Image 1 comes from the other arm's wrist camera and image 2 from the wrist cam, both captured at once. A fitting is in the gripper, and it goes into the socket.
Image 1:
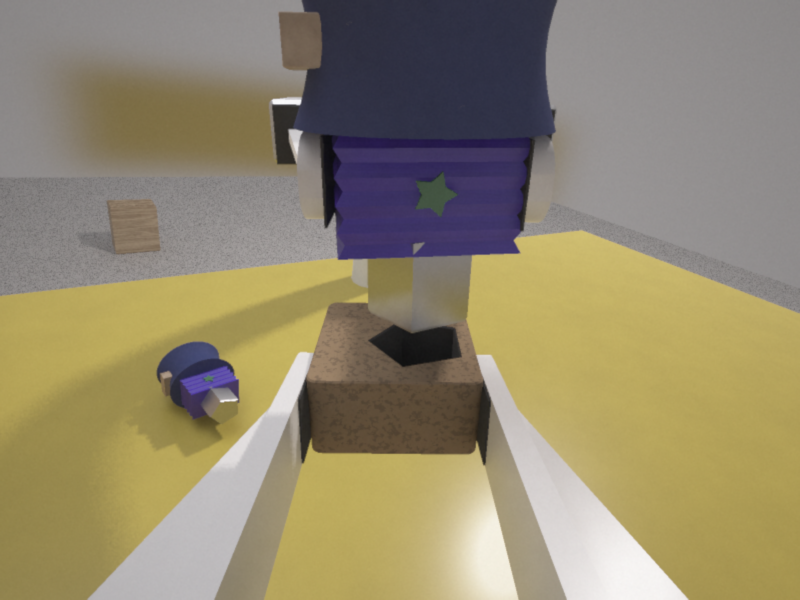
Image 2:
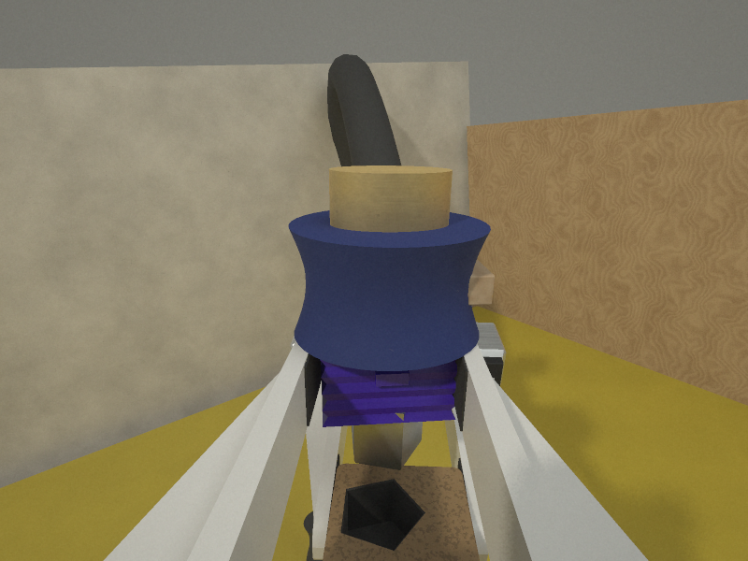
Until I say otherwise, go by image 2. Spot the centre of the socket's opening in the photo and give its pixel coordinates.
(380, 511)
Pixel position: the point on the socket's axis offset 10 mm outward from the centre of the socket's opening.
(380, 487)
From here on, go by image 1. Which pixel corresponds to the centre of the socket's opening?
(417, 341)
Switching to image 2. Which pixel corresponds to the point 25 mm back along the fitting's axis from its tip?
(385, 383)
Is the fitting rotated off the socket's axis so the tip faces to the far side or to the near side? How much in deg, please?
0°
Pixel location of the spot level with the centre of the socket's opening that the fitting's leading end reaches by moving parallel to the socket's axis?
(382, 482)
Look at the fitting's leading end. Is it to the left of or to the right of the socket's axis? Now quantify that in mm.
0.7 mm right
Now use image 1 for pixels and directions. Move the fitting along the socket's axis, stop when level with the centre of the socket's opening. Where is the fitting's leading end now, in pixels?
(417, 363)
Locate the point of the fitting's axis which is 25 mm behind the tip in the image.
(422, 215)
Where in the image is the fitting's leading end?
(418, 310)
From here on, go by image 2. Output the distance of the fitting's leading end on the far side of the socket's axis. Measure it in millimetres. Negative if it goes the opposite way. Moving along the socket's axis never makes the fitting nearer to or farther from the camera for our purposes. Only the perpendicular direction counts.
12.3
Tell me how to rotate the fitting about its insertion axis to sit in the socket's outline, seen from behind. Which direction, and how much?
Clockwise, 8 degrees
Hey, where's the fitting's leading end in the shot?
(383, 445)
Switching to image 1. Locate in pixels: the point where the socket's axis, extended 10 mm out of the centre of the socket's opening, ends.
(419, 310)
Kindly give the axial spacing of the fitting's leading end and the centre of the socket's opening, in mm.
16.2
